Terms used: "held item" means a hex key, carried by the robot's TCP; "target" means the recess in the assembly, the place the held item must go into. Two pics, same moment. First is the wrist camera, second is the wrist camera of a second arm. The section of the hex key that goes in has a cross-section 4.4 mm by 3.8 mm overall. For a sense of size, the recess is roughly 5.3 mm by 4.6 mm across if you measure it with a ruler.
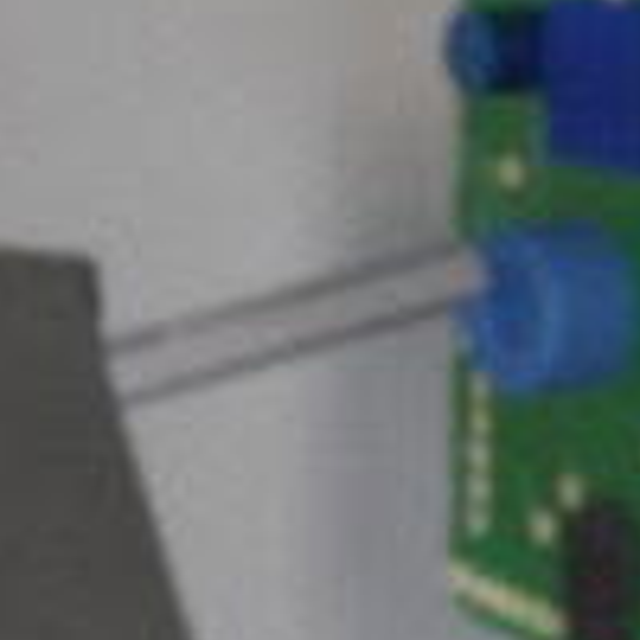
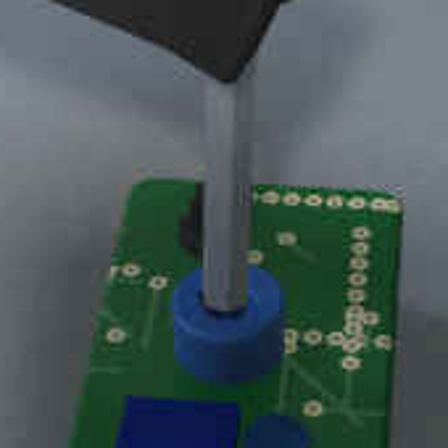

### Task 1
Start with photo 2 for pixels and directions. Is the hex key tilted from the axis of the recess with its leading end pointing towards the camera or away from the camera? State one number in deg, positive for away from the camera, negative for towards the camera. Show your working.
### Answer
Leading end at [224, 300]
10 mm back along its center line: [227, 204]
If it were straight, that would be at [222, 217]
The difference has a component of 15.1 px away from the camera
At about 7.73 px/mm, that's 15.1 / 7.73 = 2.0 mm
Its rear end leans asin(2.0 / 10) = 12° that way, so its leading end points towards the camera
So: -12

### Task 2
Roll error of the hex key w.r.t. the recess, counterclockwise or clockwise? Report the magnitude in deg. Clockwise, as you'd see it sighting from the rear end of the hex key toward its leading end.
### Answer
16° clockwise

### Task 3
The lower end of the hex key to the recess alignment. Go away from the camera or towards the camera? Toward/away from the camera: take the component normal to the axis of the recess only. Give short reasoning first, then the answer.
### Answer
Photo 2: leading end at [224, 300], recess at [228, 298]
Photo 1: leading end at [470, 269], recess at [501, 310]
Let g be the gap along the axis, d the offset away from photo 2's camera, and s the offset to the right in photo 2
s ≈ -0.4 mm
In photo 2 it looks -0.2 mm out along the axis: 0.71 g + 0.7 d = -0.2
In photo 1 it looks -2.7 mm across the axis (down is positive): 1.0 d - 0.08 s = -2.7
Solving: g = 2.4 mm, d = -2.7 mm
So: Away

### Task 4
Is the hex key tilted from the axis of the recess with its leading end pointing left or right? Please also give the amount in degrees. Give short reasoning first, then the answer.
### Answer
Leading end at [224, 300]
10 mm back along its center line: [227, 204]
If it were straight, that would be at [222, 217]
The difference has a component of 5.8 px right
At about 11.59 px/mm, that's 5.8 / 11.59 = 0.5 mm
Its rear end leans asin(0.5 / 10) = 3° that way, so its leading end points left
So: 3° left
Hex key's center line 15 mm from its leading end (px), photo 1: [258, 332]
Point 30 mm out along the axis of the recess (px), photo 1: [64, 344]
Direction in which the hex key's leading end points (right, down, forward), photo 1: [0.92, -0.23, 0.31]
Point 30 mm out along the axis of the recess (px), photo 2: [220, 22]
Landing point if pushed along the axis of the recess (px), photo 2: [225, 319]
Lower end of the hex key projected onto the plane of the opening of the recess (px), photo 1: [502, 267]

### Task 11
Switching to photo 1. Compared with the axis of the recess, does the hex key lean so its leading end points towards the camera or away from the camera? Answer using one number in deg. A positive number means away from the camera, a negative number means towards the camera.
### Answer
-4
